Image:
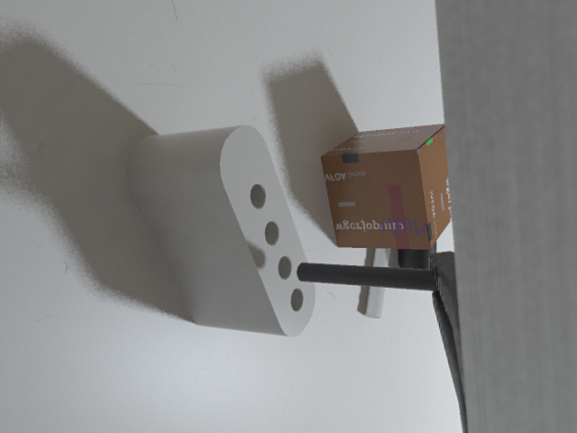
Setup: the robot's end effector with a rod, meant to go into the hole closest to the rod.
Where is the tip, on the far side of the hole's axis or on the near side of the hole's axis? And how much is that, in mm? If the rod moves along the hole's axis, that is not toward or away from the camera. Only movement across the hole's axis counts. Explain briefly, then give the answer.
Tip at (300,271), hole at (285,267)
Gap along the axis ≈ 7.1 mm
Pushed straight in, it lands at (278,270)
Its miss has a component of 6.4 px to the near side
Scale that way ≈ 1.92 px/mm
Offset = 6.4 / 1.92 = 3.3 mm
=> Near side, 3.3 mm
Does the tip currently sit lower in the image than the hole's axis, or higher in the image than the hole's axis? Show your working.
Tip at (300,271), hole at (285,267)
Gap along the axis ≈ 7.1 mm
Pushed straight in, it lands at (278,270)
Its miss has a component of 3.6 px toward the bottom of the picture
Scale that way ≈ 3.58 px/mm
Offset = 3.6 / 3.58 = 1.0 mm
=> Lower
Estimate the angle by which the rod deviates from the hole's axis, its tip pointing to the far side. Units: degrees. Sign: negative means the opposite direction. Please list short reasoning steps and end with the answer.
If it were straight, the rod would be seen about 59° from end-on
It's seen about 62° from end-on
Its tail end leans 62 - 59 = 3° to the far side, so its tip points to the near side
=> -3
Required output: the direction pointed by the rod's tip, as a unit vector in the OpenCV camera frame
[-0.87, -0.01, 0.49]
